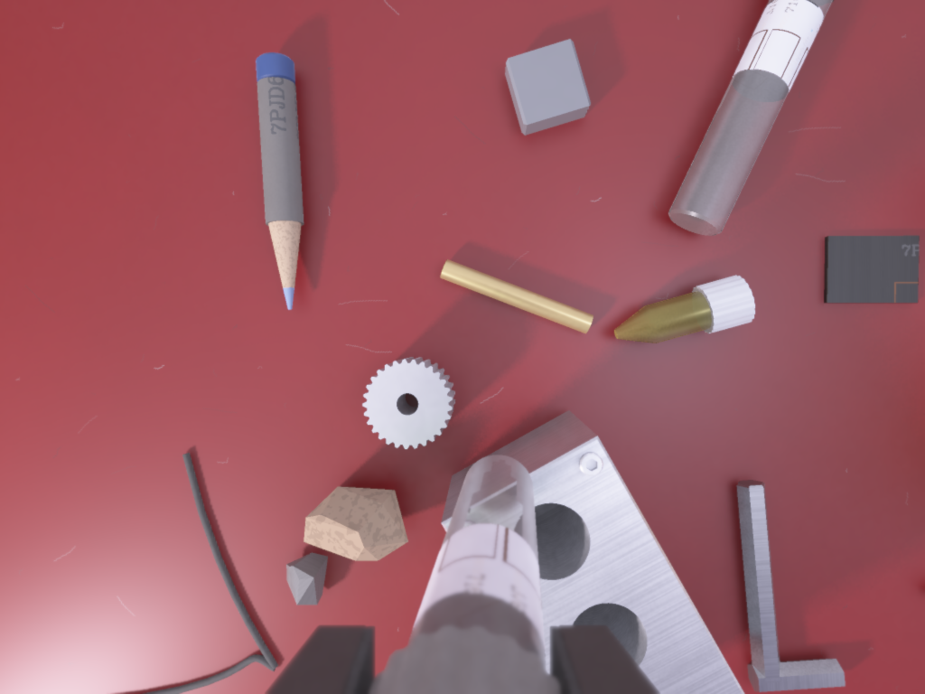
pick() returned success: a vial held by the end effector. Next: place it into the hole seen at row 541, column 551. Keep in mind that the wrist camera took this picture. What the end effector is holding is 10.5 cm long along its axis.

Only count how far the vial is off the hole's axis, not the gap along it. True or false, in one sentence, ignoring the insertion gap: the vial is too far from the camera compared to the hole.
False, it is not too far from the camera.
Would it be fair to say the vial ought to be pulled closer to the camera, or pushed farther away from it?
pushed
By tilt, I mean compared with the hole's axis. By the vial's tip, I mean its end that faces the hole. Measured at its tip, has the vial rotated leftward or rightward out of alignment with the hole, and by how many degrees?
Rightward, 4.0°
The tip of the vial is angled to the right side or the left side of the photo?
It is angled to the right side.
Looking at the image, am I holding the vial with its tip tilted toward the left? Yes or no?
No
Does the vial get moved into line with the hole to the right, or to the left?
right
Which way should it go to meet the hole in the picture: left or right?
Right
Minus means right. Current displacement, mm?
11 mm
